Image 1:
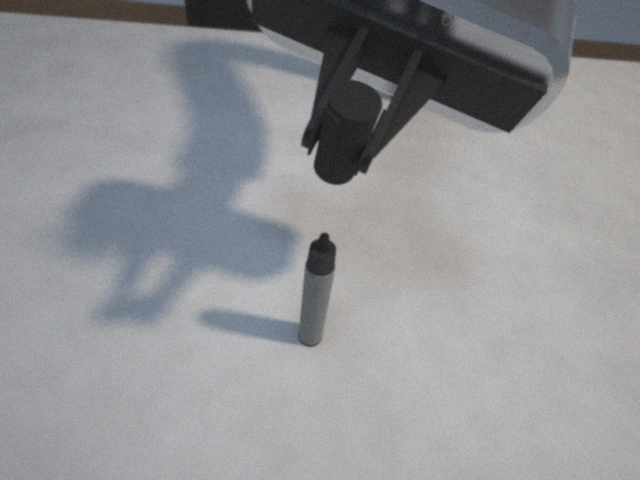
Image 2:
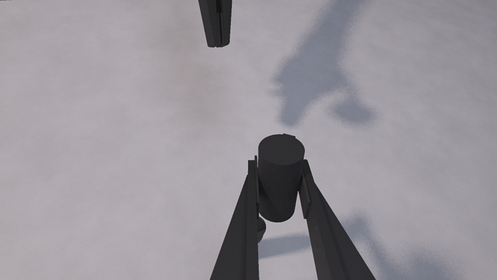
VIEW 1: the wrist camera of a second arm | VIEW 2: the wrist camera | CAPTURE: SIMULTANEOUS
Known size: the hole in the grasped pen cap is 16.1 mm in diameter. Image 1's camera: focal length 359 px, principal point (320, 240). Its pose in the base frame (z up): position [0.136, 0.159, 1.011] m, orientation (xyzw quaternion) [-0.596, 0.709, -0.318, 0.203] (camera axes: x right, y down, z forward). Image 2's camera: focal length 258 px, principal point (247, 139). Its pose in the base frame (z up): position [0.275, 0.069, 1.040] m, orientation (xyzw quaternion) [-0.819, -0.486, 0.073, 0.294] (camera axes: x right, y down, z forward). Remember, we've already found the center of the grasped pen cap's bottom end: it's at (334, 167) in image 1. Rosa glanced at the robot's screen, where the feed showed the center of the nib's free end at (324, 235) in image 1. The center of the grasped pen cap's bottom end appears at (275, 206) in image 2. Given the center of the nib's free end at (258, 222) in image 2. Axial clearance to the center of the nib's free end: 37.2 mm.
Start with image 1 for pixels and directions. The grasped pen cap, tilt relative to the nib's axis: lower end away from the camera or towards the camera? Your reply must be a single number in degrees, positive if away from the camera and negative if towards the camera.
18
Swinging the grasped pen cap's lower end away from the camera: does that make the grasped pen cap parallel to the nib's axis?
no
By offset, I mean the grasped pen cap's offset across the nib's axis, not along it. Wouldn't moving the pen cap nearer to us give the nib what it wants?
Yes
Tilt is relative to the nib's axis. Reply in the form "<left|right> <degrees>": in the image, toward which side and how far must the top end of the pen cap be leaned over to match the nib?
left 6
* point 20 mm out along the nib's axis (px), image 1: (329, 204)
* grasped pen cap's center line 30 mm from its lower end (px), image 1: (351, 114)
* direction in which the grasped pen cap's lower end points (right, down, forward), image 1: [-0.15, 0.42, 0.89]
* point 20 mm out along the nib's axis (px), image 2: (265, 211)
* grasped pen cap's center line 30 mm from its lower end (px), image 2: (280, 160)
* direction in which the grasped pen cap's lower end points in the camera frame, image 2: [0.01, 0.77, 0.64]
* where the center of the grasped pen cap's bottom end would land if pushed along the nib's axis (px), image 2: (259, 227)
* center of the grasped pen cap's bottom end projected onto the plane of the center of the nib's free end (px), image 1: (325, 230)
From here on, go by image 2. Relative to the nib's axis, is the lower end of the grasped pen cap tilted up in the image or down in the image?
down
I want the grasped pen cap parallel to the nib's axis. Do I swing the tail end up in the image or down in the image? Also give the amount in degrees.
down, 16°
